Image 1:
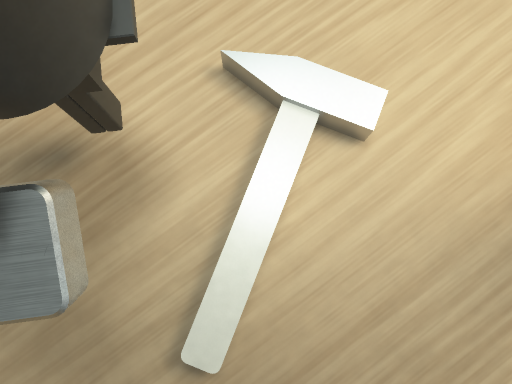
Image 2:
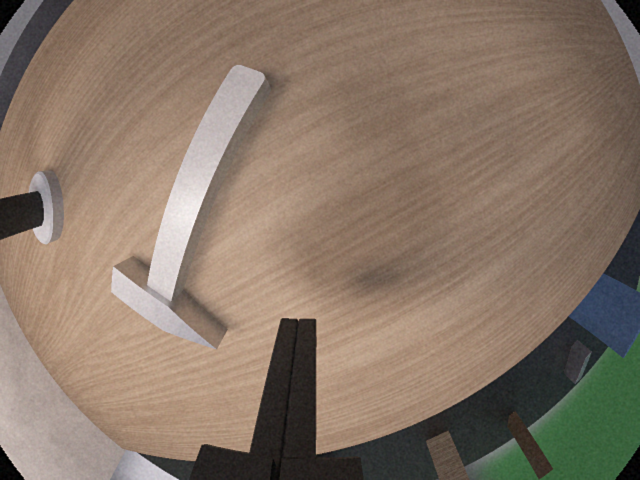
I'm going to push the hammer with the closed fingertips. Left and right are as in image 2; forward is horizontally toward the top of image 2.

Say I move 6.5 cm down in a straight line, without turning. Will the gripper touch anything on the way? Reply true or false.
true
